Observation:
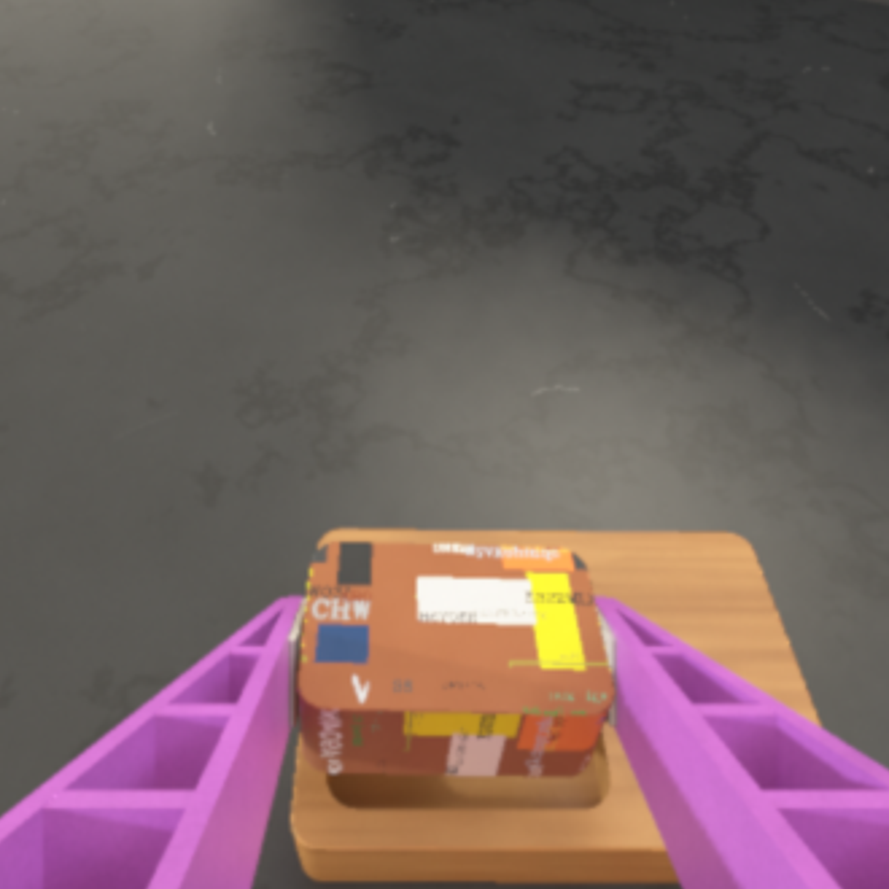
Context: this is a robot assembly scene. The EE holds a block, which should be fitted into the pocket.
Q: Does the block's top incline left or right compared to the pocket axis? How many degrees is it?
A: Right, 1°
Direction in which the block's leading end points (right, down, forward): [-0.05, 0.82, 0.57]
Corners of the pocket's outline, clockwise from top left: (336, 628), (584, 630), (616, 810), (322, 808)
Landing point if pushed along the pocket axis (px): (441, 709)
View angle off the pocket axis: 22°
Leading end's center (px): (444, 685)
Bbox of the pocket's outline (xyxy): [322, 628, 616, 810]
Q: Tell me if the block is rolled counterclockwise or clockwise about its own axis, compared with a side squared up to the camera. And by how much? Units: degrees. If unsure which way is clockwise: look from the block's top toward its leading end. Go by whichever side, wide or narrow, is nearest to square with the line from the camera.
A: Counterclockwise, 11°
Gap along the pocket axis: 0.0132 m
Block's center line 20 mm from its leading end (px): (451, 633)
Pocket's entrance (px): (464, 711)
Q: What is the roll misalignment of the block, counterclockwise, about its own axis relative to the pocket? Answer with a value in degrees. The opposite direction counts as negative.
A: 0
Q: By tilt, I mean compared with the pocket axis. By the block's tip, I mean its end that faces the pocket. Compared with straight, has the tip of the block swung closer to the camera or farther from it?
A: closer
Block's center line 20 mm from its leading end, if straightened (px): (448, 642)
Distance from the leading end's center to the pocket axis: 0.0054 m
